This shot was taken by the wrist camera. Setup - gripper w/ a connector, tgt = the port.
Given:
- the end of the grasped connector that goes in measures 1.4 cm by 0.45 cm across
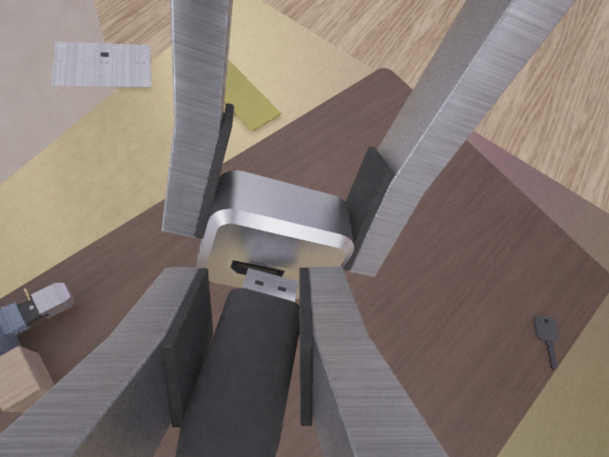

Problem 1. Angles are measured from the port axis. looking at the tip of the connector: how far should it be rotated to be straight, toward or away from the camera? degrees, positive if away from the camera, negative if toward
-4°
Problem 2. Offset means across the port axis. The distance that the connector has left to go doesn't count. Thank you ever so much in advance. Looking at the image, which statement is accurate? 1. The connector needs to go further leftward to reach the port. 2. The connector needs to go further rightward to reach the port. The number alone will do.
1
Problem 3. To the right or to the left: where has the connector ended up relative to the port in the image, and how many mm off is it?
To the right, 4 mm
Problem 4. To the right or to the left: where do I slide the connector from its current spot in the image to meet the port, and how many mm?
To the left, 4 mm
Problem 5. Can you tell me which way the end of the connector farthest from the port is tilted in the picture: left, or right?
Left
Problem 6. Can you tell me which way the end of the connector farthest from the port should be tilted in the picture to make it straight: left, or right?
Right
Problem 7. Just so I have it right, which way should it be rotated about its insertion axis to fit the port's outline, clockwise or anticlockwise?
Clockwise
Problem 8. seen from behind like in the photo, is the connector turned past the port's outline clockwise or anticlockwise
anticlockwise
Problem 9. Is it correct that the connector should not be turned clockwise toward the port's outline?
No
